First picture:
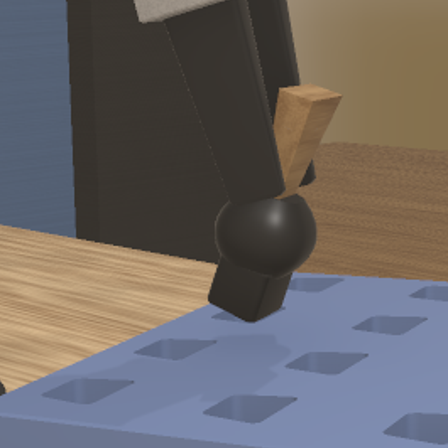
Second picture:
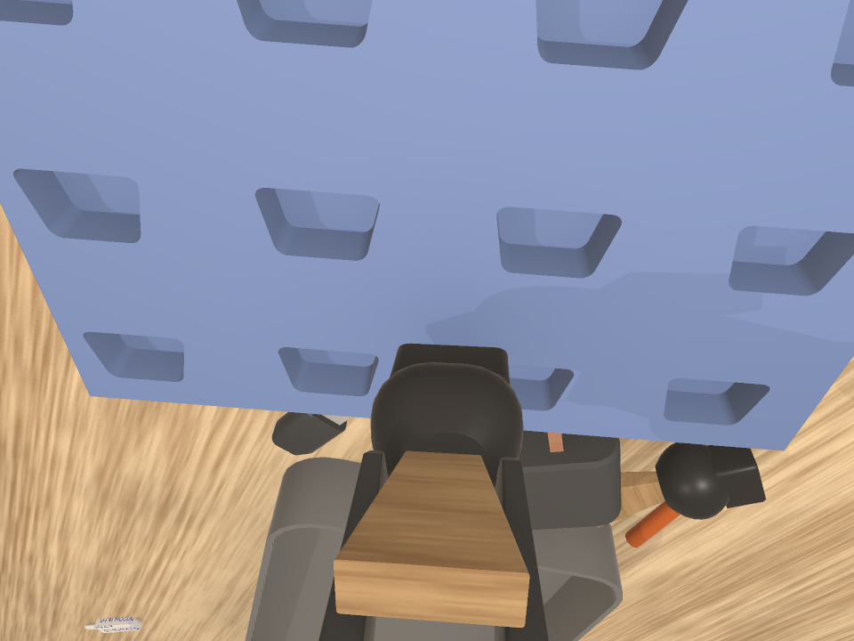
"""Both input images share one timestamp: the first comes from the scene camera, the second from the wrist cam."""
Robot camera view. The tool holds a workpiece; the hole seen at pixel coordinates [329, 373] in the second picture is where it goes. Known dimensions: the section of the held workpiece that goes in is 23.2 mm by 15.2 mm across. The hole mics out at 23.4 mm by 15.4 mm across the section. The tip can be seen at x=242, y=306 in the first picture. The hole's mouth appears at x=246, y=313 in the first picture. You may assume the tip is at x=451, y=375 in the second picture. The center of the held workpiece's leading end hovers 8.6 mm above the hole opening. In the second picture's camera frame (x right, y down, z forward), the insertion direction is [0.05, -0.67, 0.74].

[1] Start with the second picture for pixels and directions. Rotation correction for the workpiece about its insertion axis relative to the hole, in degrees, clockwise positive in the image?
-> +4
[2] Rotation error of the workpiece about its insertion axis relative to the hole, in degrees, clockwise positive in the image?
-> -4
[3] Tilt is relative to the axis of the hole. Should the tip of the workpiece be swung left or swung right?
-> It should be swung left.
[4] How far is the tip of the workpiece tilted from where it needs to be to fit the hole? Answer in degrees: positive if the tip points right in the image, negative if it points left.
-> +4°
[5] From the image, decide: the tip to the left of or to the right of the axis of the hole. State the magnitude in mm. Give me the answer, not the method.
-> right, 27.4 mm
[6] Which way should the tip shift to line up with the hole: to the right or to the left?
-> left
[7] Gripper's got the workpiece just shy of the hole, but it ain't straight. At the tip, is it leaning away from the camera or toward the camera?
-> Away
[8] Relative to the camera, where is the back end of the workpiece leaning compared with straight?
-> Toward the camera
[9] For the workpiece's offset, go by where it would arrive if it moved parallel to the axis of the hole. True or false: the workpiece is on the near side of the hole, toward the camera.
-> True
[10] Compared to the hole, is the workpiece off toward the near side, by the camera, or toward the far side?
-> Toward the near side, 14.0 mm.
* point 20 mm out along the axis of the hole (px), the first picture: x=245, y=244
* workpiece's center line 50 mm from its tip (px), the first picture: x=300, y=128
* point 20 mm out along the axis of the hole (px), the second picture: x=314, y=441
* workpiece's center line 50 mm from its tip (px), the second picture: x=435, y=540
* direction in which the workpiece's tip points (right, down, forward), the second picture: [0.08, -0.39, 0.92]
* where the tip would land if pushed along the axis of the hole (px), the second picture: x=452, y=347
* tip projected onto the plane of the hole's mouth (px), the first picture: x=242, y=337
